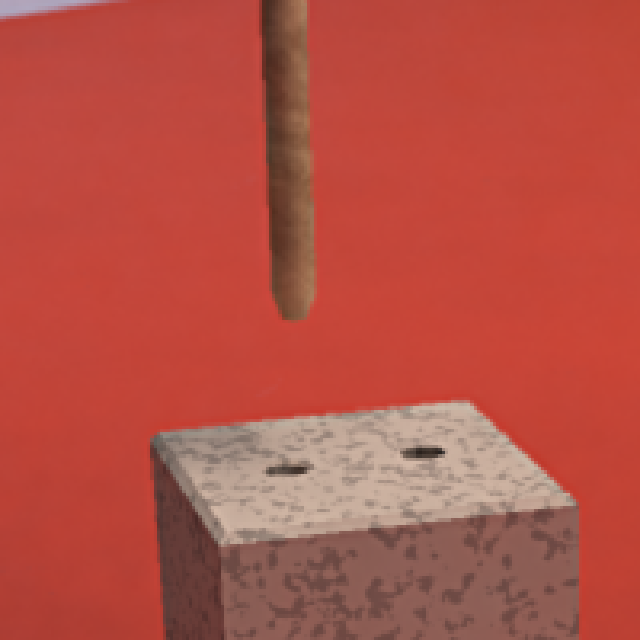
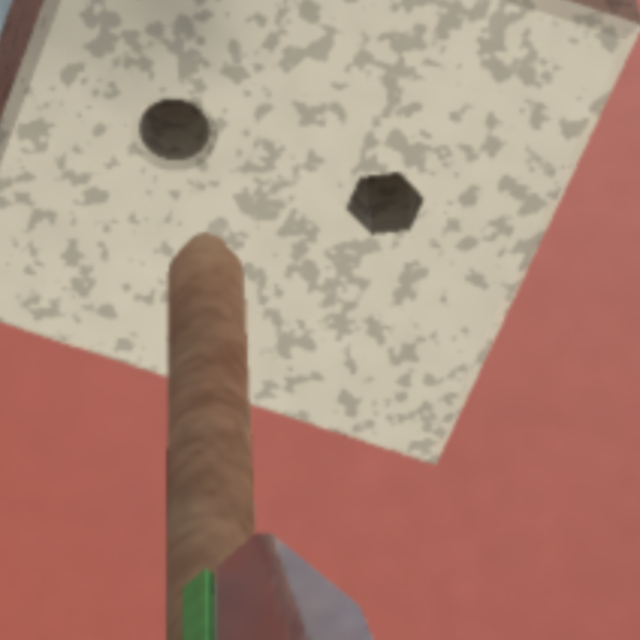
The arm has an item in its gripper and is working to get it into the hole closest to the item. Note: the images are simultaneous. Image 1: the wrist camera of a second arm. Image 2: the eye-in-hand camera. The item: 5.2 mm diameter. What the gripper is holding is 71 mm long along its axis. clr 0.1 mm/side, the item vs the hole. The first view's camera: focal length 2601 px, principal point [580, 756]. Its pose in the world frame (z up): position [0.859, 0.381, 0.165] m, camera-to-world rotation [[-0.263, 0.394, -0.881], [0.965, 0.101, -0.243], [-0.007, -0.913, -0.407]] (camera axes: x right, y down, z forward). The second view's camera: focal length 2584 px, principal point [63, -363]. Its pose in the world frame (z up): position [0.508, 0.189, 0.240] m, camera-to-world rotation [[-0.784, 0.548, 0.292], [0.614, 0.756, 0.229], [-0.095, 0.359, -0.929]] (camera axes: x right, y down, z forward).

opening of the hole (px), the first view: [285, 467]
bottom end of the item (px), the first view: [294, 318]
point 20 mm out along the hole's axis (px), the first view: [276, 303]
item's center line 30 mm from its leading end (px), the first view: [285, 56]
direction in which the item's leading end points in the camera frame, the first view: [0.00, 0.94, 0.34]
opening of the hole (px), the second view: [173, 133]
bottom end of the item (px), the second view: [205, 250]
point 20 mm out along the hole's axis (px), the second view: [157, 289]
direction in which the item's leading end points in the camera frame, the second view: [0.04, -0.31, 0.95]
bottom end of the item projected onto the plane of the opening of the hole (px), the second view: [215, 118]
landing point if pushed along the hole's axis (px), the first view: [301, 459]
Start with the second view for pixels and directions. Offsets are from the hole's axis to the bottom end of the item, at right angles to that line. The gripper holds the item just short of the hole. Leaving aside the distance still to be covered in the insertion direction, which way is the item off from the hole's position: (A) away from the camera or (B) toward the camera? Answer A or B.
B
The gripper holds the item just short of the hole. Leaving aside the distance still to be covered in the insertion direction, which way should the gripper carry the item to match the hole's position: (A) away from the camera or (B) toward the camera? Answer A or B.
A
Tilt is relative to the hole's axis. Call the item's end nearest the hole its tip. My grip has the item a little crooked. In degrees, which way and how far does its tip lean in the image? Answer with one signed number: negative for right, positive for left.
3°
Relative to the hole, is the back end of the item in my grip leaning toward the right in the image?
Yes
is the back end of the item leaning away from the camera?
no
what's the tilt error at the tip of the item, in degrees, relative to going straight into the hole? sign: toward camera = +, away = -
-3°
